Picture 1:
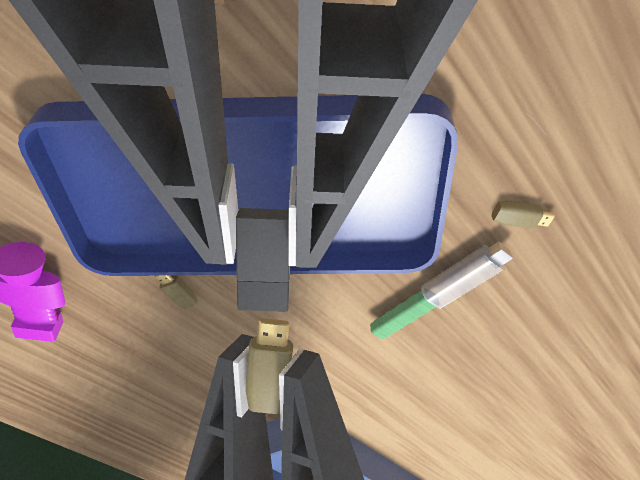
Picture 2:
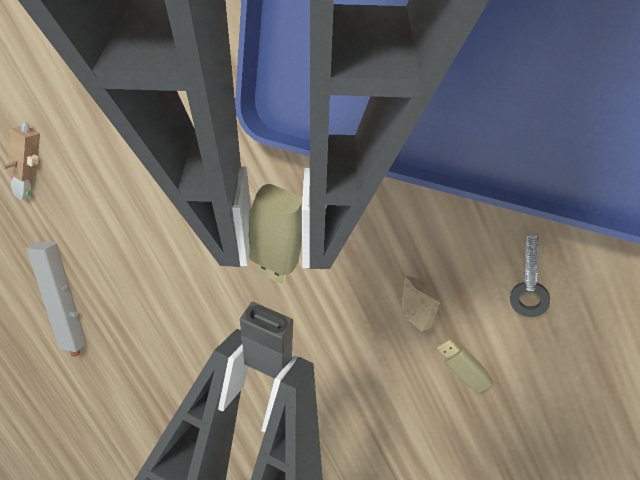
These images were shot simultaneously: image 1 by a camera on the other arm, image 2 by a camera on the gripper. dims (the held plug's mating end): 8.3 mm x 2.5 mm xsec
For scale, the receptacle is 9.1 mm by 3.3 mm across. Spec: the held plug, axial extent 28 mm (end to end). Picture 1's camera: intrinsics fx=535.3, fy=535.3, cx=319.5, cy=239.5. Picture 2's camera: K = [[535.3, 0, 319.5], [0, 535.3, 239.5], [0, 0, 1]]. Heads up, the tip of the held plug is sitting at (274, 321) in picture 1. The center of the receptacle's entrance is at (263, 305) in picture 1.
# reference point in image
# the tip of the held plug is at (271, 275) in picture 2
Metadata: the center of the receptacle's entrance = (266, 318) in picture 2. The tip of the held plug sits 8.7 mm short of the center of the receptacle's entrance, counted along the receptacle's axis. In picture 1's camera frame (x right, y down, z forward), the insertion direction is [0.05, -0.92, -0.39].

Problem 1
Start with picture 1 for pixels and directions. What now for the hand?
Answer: Tilt the held plug's tail end 4 degrees right, pivoting on its tip. Shift the held plug 2.6 mm left and 6.7 mm to the near side. Then push it straight in.

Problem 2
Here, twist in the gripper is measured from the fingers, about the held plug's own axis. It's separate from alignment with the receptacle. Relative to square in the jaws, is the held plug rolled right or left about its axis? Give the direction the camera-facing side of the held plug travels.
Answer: Right
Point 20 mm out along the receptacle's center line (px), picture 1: (263, 372)
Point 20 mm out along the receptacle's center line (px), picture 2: (264, 270)
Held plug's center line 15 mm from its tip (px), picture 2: (275, 237)
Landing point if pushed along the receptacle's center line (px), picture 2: (272, 295)
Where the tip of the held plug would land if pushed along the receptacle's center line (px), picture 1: (274, 292)

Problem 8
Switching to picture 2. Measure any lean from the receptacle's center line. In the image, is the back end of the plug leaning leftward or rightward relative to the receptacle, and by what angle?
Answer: Rightward, 4°

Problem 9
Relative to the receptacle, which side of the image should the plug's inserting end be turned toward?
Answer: Right

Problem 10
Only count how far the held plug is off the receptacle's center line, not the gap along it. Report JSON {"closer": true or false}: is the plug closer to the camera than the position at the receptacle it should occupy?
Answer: {"closer": false}

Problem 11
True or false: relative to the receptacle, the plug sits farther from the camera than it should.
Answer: True
